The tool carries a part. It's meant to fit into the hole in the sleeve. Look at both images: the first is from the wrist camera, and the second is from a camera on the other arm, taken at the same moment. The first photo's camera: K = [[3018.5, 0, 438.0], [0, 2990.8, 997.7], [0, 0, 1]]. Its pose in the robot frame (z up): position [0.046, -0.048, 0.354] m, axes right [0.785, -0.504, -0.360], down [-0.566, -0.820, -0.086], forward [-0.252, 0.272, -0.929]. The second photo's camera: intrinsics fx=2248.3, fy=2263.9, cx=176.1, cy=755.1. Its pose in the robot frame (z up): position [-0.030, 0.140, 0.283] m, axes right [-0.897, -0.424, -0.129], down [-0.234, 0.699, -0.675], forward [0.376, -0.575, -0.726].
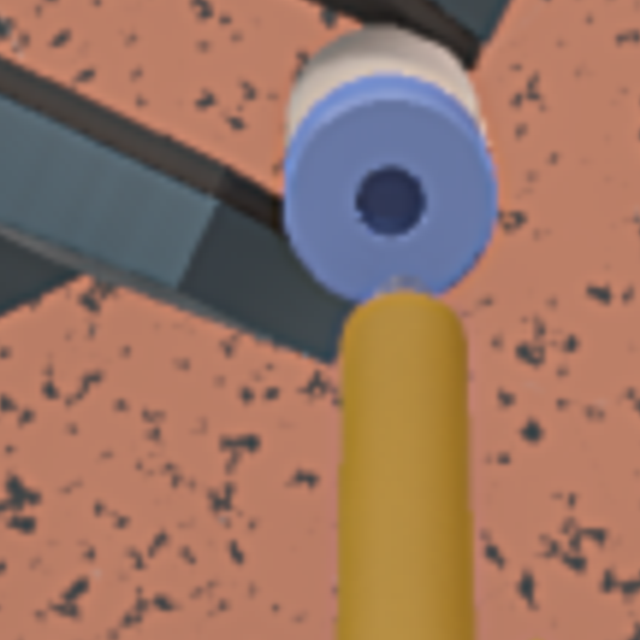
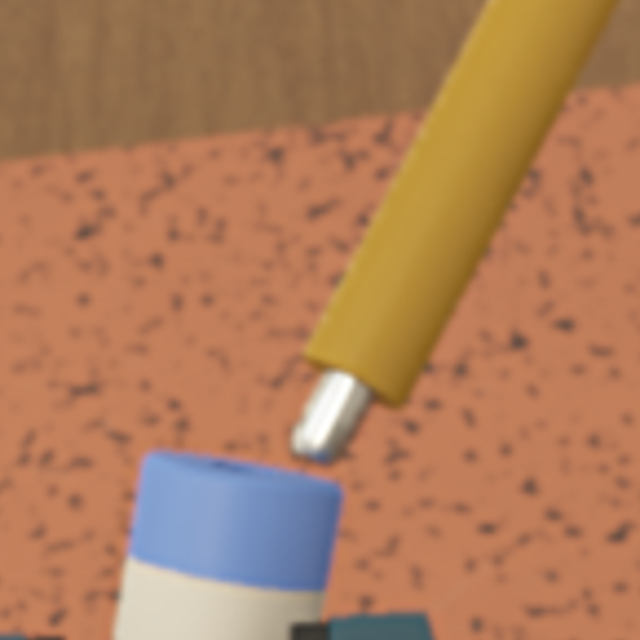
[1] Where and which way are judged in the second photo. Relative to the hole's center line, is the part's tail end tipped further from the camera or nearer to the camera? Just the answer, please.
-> further
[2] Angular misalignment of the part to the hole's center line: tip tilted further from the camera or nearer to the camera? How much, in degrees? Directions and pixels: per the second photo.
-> nearer, 9.5 degrees
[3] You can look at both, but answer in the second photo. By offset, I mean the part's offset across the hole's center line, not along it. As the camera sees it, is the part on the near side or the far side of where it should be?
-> the far side
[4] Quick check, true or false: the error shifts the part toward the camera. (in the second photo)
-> False
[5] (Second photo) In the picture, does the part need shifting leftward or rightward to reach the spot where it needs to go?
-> It needs shifting leftward.
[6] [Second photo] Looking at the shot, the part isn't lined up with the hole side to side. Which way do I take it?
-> Left
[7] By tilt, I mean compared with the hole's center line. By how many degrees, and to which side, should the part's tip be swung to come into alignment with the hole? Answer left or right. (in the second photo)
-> 18.0 degrees, right
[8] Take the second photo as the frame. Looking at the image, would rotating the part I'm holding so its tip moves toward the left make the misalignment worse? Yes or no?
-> Yes
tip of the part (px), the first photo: [404, 292]
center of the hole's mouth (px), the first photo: [390, 202]
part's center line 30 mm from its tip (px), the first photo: [405, 605]
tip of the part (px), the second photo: [311, 459]
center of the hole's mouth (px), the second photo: [245, 469]
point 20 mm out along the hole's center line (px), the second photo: [300, 148]
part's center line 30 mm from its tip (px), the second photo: [530, 45]
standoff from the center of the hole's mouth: 1.1 mm
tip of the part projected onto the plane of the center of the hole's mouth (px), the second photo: [308, 476]
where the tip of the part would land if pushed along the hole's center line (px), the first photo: [403, 288]
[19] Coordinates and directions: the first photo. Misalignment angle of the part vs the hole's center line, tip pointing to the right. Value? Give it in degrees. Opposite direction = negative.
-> 1.3
